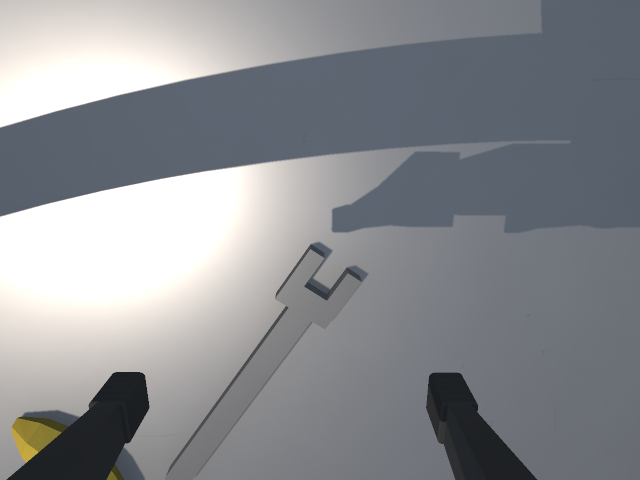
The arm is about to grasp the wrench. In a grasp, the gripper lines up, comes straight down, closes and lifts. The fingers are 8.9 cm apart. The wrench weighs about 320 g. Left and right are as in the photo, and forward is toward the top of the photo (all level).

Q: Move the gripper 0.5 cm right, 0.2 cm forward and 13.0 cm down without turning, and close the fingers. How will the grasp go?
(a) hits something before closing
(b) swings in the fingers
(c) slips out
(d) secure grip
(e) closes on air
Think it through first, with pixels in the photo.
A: Open fingertips: (238, 253) and (383, 253)
Their height above the table: 0.6 cm
Way in: clear.
The fingers overlap it by 0.4 cm from their tips.
Width at the pads: 1.5 cm
Once gripped, the pads press on it about 15° from head-on.
Weight: about 320 g
Center of mass: (256, 371), 9.2 cm horizontally from the middle of where it's gripped
That's more twist than the pads can resist.
Answer: b
